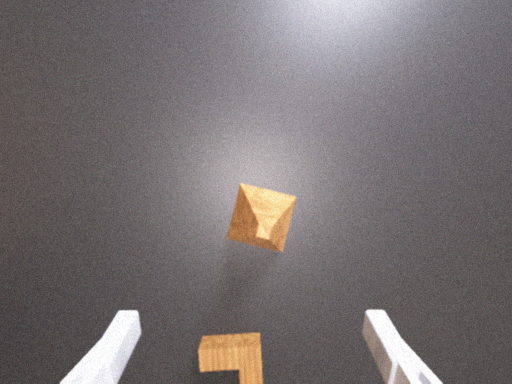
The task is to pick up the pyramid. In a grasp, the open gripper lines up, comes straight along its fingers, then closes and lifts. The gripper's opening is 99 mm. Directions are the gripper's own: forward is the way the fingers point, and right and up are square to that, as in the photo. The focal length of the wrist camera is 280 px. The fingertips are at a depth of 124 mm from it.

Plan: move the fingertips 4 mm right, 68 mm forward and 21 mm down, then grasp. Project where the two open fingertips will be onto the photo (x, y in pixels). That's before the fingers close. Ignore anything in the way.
(187, 272) and (329, 272)

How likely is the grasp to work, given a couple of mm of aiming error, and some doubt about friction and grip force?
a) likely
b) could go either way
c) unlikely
c

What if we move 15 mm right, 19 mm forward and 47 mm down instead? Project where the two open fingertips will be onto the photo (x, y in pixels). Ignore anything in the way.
(189, 362) and (365, 362)

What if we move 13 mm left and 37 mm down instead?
(121, 383) and (326, 382)
